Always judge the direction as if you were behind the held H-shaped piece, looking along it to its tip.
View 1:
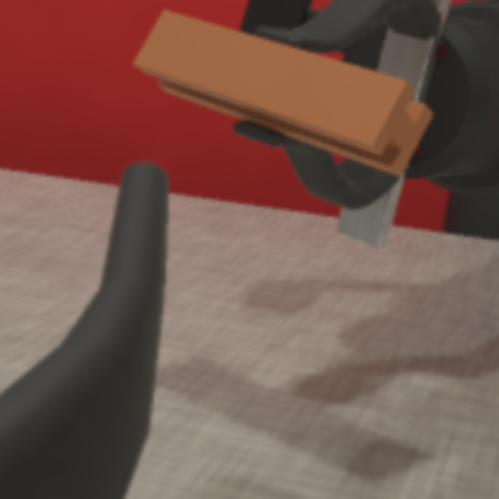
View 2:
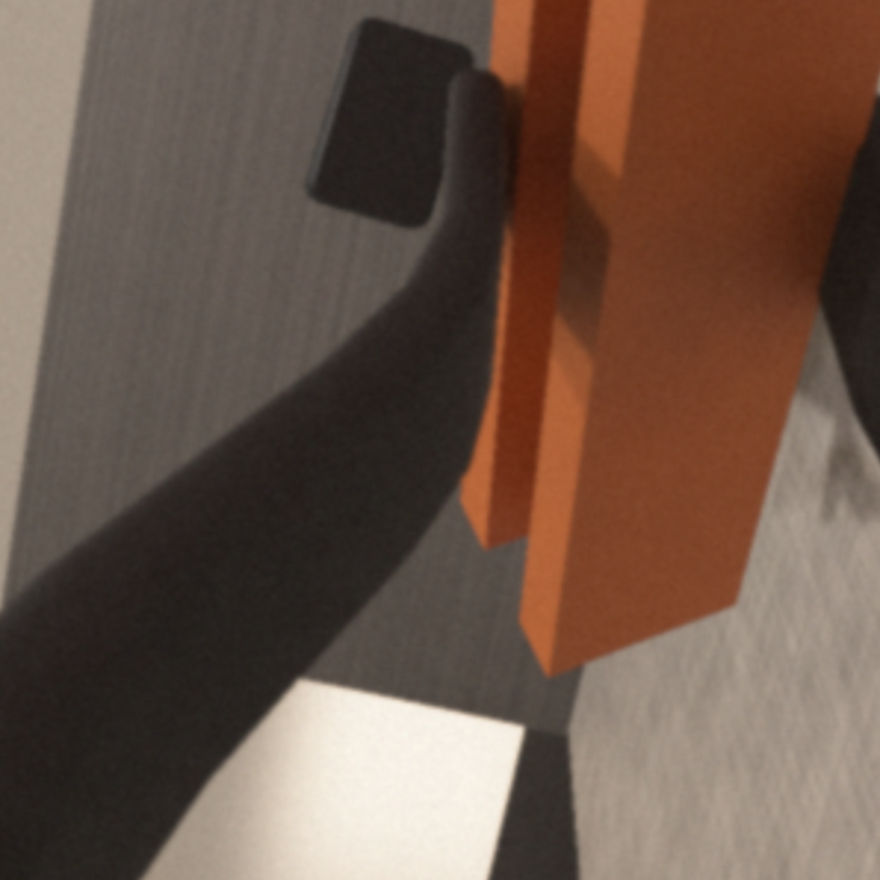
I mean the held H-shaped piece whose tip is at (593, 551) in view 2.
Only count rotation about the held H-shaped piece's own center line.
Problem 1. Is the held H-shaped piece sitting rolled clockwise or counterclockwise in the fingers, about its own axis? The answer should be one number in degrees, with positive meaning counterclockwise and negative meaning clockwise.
25

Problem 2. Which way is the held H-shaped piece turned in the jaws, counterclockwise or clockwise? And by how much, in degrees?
counterclockwise, 25°
